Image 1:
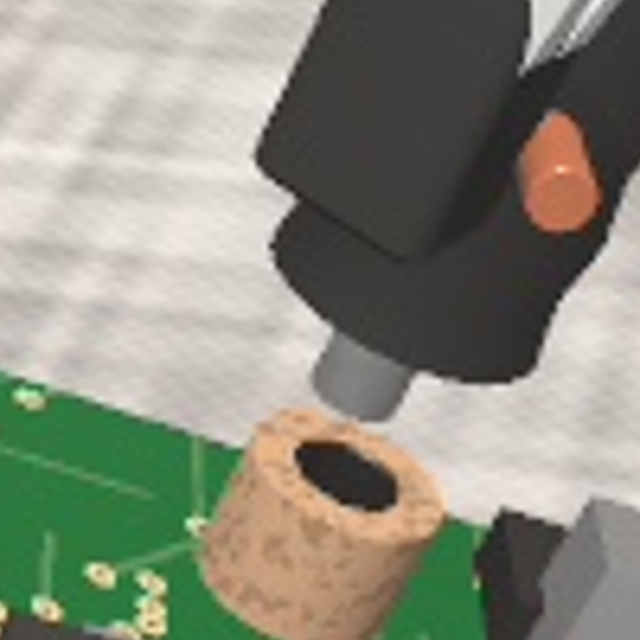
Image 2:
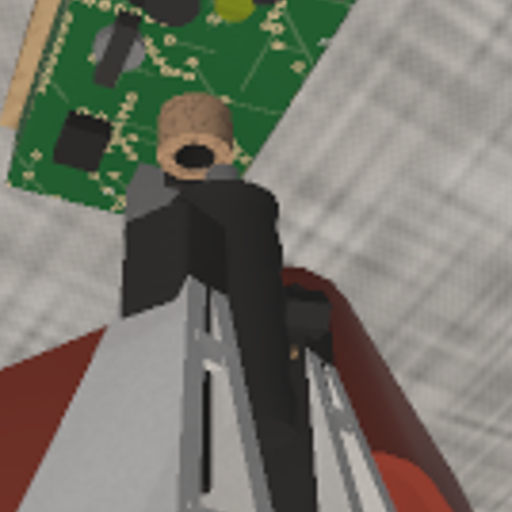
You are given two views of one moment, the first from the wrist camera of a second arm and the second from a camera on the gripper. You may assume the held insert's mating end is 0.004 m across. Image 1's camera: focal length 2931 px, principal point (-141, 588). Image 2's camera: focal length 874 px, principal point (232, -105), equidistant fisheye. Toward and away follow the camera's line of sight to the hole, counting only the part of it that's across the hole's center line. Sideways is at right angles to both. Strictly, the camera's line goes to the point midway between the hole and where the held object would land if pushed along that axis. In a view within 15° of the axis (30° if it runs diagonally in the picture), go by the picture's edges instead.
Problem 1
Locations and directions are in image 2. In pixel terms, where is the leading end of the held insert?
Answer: (221, 173)
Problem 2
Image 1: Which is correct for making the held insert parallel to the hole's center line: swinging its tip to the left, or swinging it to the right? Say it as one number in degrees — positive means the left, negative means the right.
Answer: 0
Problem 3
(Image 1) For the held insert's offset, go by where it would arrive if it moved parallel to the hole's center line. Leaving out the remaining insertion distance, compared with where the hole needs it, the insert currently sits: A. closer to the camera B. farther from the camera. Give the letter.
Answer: B
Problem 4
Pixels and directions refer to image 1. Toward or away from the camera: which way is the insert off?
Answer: Away from the camera
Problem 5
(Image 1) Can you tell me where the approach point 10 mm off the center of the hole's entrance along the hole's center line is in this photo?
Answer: (449, 284)
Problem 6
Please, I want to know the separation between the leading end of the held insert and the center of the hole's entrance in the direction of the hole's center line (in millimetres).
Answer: 1.9 mm
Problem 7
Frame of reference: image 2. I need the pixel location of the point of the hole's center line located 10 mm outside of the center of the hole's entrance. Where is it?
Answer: (194, 227)
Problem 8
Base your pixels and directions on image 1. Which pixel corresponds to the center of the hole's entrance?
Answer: (347, 474)
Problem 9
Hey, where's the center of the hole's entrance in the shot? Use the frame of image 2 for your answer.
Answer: (195, 157)
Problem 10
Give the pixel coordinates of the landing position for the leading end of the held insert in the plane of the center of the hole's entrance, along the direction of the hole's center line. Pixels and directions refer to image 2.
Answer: (221, 161)
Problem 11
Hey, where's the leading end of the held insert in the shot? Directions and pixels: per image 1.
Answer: (351, 396)
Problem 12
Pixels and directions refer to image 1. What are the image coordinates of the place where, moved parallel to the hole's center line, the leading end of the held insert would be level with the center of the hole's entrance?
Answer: (333, 430)
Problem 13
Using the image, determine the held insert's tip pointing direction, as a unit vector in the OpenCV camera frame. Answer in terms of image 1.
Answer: [-0.33, 0.76, 0.56]
